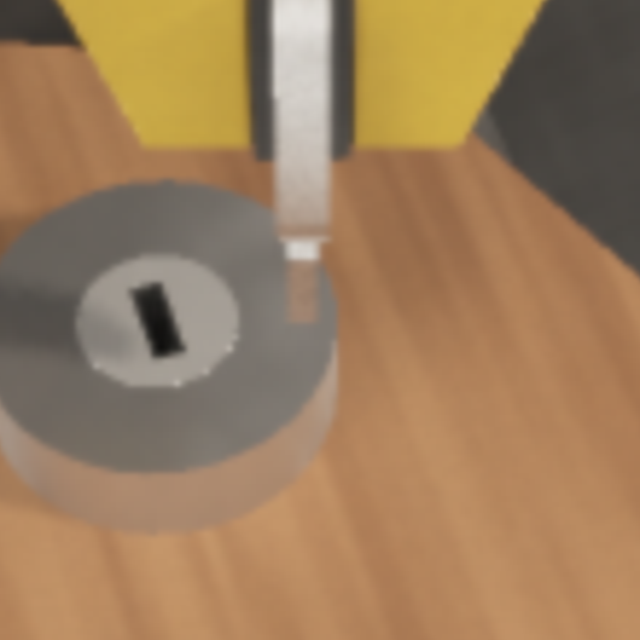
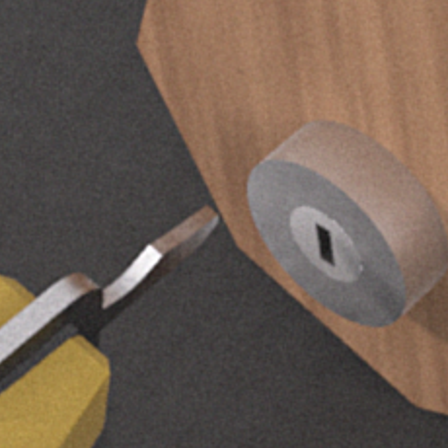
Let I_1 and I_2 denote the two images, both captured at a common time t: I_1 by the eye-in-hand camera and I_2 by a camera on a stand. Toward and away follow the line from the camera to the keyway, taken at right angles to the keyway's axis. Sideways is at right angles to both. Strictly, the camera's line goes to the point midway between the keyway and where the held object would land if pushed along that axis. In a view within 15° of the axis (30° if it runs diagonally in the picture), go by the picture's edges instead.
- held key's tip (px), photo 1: [303, 310]
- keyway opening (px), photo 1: [157, 320]
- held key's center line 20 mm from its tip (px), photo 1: [302, 140]
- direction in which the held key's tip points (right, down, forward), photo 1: [0.00, 0.58, 0.82]
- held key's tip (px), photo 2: [211, 214]
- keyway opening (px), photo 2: [325, 244]
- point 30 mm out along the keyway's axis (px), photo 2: [169, 384]
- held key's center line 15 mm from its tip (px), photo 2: [130, 283]
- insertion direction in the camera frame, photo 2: [0.58, -0.55, 0.60]
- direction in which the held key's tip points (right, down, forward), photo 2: [0.58, -0.55, 0.60]
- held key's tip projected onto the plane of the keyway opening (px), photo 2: [268, 166]
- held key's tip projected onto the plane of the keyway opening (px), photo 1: [303, 390]

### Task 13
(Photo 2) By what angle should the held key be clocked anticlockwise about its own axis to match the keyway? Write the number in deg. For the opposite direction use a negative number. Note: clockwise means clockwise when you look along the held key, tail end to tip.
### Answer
18

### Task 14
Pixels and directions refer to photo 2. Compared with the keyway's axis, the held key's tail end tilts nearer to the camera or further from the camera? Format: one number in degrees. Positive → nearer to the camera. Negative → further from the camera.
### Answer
0

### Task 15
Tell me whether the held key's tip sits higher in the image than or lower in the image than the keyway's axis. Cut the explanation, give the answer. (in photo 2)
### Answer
higher

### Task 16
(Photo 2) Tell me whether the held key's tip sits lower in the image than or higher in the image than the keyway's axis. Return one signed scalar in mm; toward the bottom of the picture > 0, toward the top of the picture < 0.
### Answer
-13.1
